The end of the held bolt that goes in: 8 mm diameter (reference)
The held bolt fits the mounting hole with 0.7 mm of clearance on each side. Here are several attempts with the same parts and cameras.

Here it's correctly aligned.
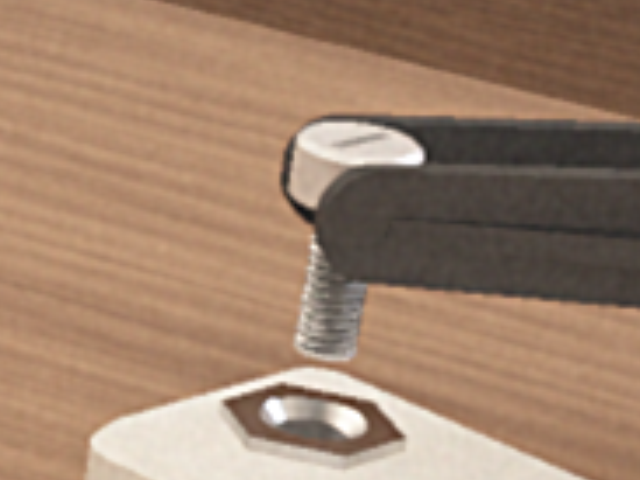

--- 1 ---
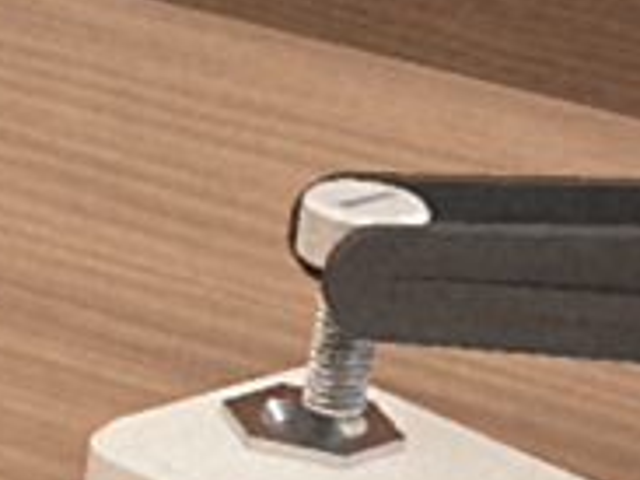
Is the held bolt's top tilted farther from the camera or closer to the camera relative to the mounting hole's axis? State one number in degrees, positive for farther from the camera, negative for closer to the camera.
0

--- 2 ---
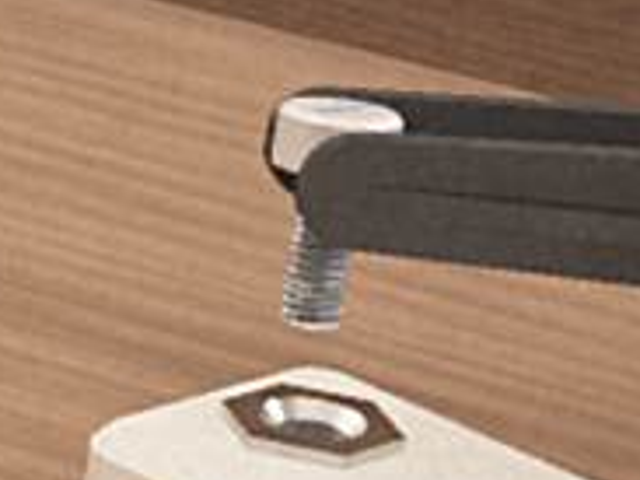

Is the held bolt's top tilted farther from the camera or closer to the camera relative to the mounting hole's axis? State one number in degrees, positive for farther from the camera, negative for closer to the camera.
6

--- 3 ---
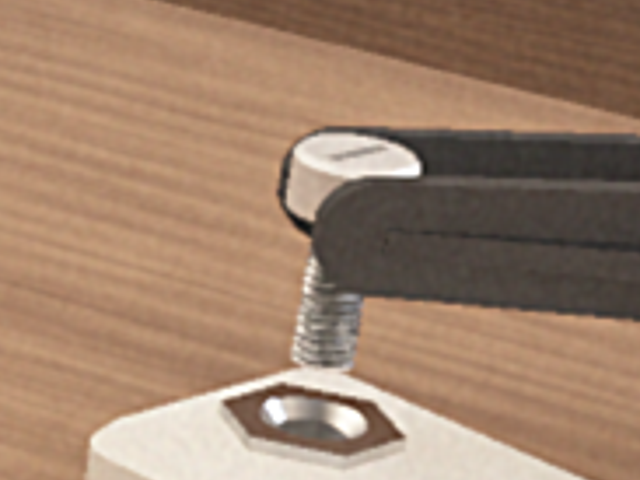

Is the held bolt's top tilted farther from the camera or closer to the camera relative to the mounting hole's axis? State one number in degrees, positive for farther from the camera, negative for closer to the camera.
0

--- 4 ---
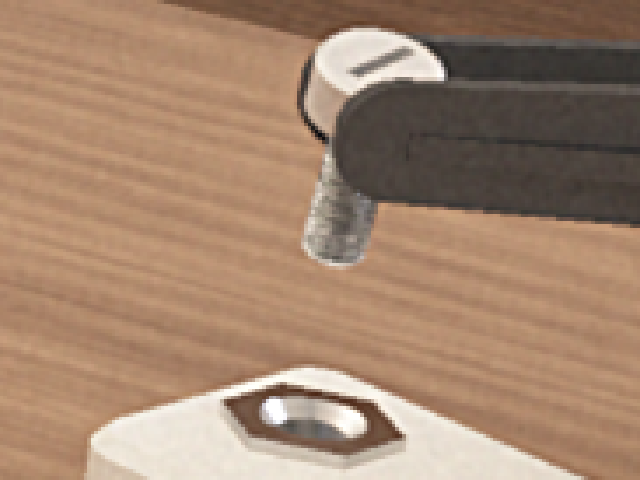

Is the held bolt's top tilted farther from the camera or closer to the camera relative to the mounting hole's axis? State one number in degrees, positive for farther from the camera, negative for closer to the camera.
-16

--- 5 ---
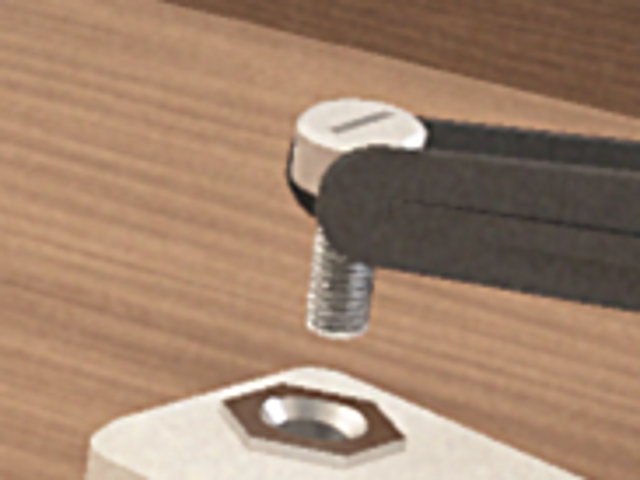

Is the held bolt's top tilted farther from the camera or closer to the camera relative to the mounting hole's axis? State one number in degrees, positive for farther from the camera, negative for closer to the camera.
-6

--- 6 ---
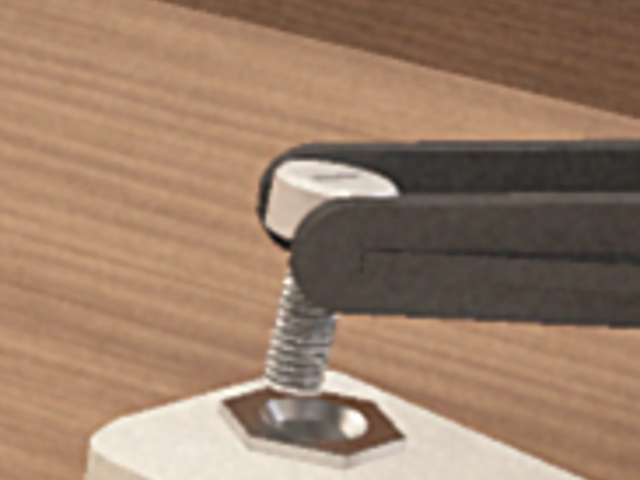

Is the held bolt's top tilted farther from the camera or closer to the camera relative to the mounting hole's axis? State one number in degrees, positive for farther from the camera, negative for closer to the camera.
5
